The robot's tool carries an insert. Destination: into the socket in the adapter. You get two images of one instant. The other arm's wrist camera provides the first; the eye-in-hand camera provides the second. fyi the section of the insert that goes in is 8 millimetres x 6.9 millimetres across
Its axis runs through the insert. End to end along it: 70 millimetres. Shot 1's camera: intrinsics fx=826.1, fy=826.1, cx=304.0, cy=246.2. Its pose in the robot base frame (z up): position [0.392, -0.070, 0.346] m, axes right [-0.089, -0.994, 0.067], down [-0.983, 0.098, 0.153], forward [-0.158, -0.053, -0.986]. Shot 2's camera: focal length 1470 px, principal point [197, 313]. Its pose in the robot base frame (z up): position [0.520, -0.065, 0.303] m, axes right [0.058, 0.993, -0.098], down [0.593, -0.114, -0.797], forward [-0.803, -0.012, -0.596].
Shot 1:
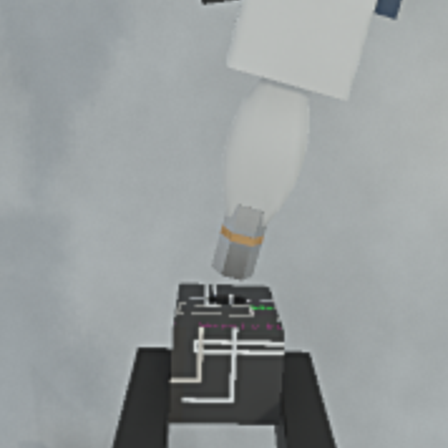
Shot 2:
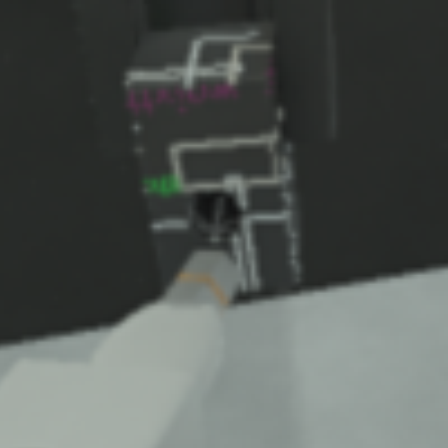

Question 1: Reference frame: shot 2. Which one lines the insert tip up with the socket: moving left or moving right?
left

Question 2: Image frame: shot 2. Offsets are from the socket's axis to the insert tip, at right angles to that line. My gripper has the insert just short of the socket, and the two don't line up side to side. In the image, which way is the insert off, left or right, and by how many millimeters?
Right, 1.0 mm

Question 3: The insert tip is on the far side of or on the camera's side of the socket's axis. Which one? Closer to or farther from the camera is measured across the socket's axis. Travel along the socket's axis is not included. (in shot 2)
far side

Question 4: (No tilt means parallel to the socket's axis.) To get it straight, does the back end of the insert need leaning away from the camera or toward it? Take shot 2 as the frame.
Away from the camera

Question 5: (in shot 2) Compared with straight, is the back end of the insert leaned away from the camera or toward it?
Toward the camera

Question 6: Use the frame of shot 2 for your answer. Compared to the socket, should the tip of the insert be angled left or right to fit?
Left.

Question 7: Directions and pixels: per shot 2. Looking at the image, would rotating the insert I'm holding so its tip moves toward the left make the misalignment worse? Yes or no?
No
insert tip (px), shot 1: [231, 272]
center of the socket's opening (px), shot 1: [227, 299]
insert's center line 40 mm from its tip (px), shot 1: [289, 63]
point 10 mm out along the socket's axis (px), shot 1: [230, 245]
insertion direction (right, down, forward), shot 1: [-0.07, 0.98, 0.17]
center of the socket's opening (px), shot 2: [215, 216]
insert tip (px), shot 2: [214, 274]
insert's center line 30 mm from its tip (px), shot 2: [135, 395]
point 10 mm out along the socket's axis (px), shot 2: [208, 259]
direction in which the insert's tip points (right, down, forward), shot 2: [0.31, -0.48, 0.82]
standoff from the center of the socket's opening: 3.7 mm
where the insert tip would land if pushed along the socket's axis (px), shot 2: [216, 258]
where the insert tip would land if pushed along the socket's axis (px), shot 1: [230, 291]

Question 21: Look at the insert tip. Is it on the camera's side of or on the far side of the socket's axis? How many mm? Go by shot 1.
far side, 6.5 mm

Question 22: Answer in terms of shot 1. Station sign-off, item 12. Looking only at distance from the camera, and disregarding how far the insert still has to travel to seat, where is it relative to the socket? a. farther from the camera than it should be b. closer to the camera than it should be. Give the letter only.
a
